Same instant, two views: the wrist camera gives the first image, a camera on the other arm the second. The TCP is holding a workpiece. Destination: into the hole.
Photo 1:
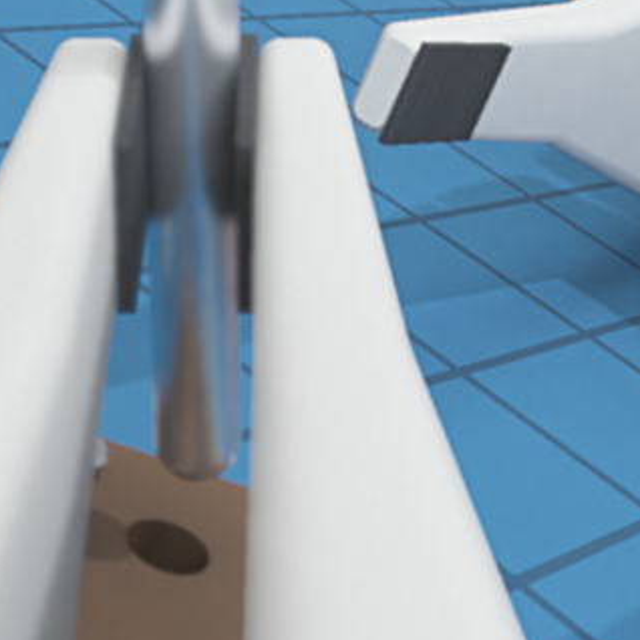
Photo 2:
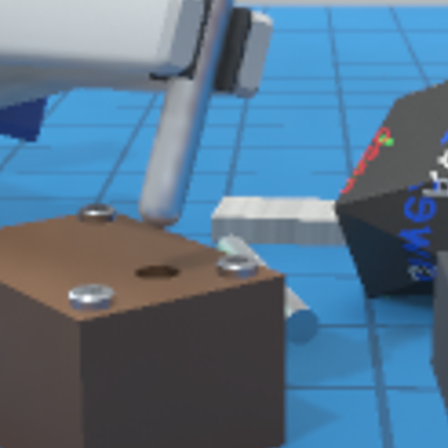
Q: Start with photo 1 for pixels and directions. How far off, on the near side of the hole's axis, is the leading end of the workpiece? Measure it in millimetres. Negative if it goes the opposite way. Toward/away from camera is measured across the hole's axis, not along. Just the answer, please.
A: 0.0
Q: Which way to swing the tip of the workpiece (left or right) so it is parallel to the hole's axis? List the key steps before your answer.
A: Tip at (198, 474)
30 mm back along its center line: (193, 133)
If it were straight, that would be at (326, 151)
The difference has a component of 129.4 px left
At about 13.2 px/mm, that's 129.4 / 13.2 = 9.8 mm
Its upper end leans asin(9.8 / 30) = 19° that way, so its tip points right
=> left
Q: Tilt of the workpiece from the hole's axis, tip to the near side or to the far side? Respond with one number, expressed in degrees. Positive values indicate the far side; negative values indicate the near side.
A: 5
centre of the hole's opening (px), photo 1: (167, 546)
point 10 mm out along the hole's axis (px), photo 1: (207, 446)
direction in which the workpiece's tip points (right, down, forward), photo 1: [0.00, 0.93, 0.36]
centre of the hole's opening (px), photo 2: (157, 272)
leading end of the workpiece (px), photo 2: (155, 227)
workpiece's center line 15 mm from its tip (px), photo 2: (178, 133)
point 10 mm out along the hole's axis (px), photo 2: (156, 210)
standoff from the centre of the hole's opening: 7.3 mm
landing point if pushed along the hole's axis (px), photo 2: (156, 272)
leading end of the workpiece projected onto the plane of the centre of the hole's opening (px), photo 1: (169, 547)
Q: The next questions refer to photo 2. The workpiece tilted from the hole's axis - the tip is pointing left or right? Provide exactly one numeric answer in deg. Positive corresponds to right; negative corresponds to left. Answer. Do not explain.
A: -15
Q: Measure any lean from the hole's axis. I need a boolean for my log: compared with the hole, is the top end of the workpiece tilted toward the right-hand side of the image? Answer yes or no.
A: yes
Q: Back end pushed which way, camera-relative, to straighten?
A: Toward the camera.
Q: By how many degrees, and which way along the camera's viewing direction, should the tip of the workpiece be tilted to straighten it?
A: 13° away from the camera
